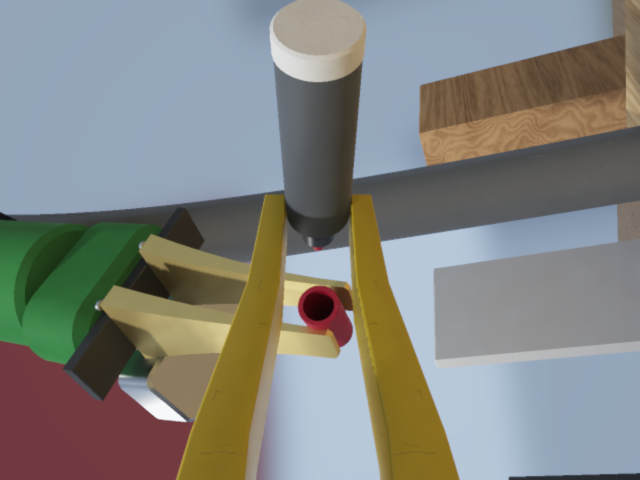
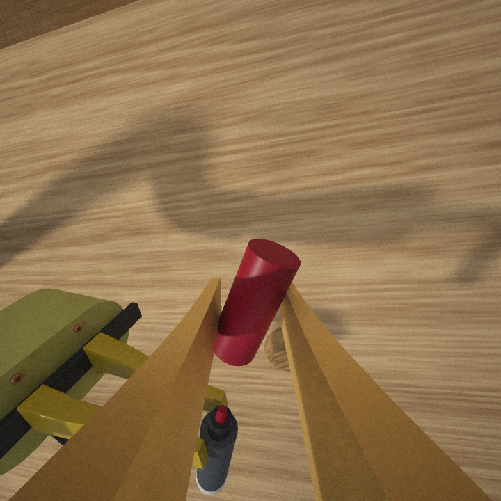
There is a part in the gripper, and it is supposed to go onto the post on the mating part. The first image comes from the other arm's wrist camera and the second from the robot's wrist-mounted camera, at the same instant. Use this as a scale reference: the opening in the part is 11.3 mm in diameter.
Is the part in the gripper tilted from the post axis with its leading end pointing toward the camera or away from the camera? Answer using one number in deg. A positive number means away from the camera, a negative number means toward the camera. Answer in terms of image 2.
-8
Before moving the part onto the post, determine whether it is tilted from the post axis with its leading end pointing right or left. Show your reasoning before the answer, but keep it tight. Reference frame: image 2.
Leading end at (233,346)
30 mm back along its center line: (266,272)
If it were straight, that would be at (244,275)
The difference has a component of 20.9 px right
At about 3.64 px/mm, that's 20.9 / 3.64 = 5.7 mm
Its rear end leans asin(5.7 / 30) = 11° that way, so its leading end points left
Final answer: Left
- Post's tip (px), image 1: (318,246)
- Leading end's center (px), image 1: (318,305)
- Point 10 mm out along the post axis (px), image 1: (318,263)
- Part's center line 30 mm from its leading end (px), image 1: (332,326)
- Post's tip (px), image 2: (222,408)
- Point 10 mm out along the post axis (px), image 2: (224,396)
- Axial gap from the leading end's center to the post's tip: 40.7 mm
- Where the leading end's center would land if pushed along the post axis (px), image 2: (222,408)
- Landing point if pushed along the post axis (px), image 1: (318,245)
